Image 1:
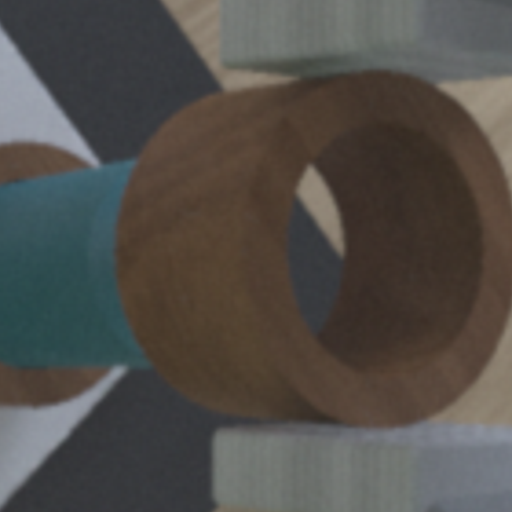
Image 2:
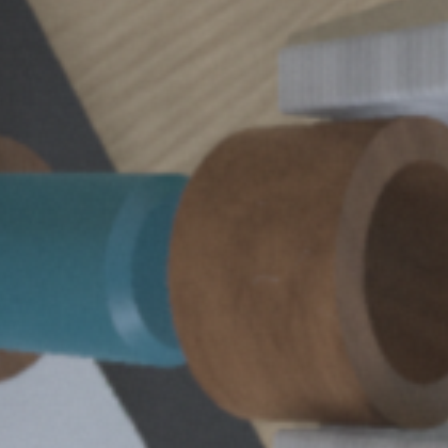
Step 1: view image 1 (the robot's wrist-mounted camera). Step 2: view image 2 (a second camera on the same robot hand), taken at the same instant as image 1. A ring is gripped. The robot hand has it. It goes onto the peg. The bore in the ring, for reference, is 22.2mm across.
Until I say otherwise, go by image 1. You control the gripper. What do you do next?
Tilt the ring's back end 2° toward the top of the picture, pivoting on its leading end. Then slide it straight on.
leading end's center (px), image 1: (252, 252)
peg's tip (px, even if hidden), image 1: (190, 258)
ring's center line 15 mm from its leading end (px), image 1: (351, 250)
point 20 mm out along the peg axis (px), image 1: (313, 246)
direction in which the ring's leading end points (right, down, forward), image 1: [-0.62, 0.03, 0.79]
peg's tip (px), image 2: (185, 270)
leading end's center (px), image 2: (263, 273)
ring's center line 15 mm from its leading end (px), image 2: (381, 272)
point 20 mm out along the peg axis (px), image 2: (332, 277)
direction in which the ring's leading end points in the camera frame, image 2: [-0.83, 0.02, 0.56]
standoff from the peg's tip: 11 mm
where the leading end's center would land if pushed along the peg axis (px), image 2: (187, 270)
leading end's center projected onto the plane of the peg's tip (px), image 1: (189, 258)
